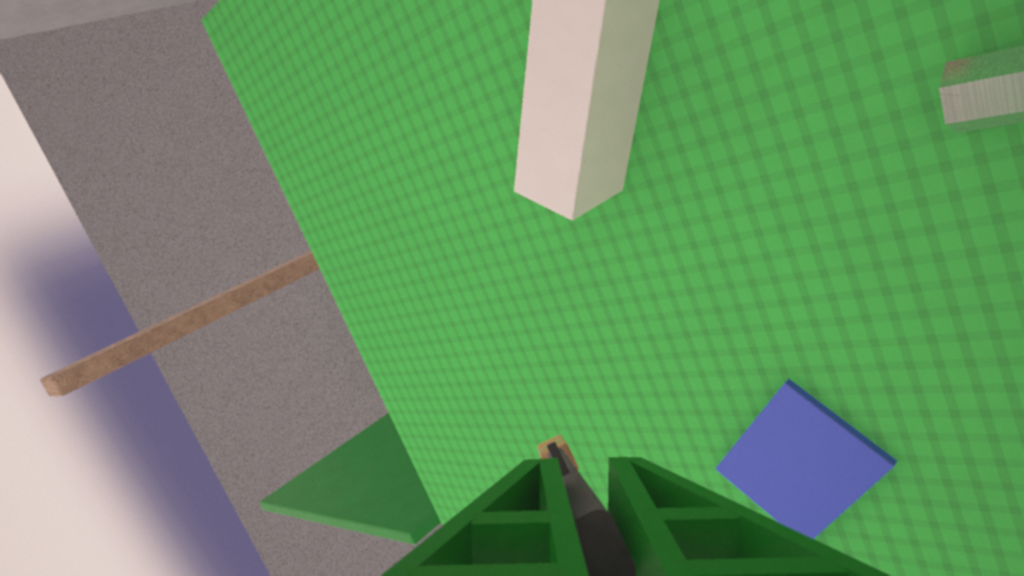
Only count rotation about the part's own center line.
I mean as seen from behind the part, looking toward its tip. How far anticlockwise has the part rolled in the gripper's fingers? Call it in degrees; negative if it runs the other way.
25
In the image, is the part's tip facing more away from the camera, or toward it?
Away
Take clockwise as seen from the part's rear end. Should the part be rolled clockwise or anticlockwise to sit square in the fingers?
Clockwise
